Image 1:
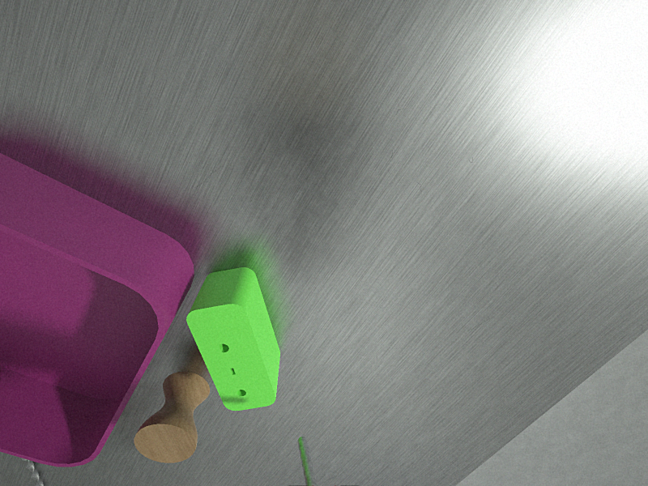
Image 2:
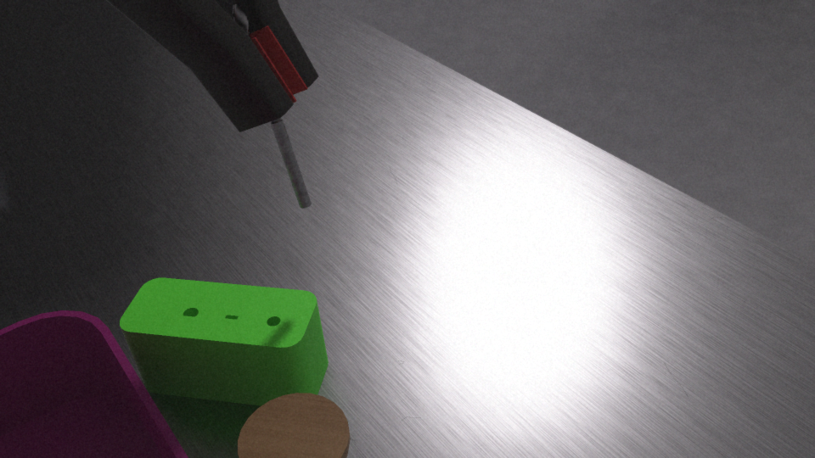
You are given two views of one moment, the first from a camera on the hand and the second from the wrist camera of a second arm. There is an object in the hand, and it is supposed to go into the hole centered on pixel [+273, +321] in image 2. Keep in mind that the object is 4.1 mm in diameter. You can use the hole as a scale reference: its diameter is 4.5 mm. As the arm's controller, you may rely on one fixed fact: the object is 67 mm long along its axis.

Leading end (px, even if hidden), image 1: (302, 440)
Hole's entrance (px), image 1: (241, 392)
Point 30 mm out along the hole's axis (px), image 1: (229, 452)
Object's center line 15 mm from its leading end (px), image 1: (307, 466)
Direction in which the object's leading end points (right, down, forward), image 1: [-0.20, -0.15, 0.97]
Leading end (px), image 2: (306, 206)
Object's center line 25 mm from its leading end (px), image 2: (281, 136)
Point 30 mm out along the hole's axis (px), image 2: (256, 251)
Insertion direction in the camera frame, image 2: [0.06, 0.78, 0.63]
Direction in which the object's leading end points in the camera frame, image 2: [0.26, 0.89, 0.38]
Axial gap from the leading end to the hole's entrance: 25 mm
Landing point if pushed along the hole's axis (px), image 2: (316, 263)
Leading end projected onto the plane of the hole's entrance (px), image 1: (303, 391)
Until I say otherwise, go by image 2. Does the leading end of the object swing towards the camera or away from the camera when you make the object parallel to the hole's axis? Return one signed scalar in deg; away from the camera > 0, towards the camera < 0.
17.9
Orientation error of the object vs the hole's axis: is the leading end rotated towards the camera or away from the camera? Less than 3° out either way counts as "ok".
Towards
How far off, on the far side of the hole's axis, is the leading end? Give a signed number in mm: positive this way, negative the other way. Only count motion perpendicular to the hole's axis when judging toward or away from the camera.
24
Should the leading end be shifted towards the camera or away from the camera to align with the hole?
Towards
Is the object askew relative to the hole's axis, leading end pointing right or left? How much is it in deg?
7.8° right
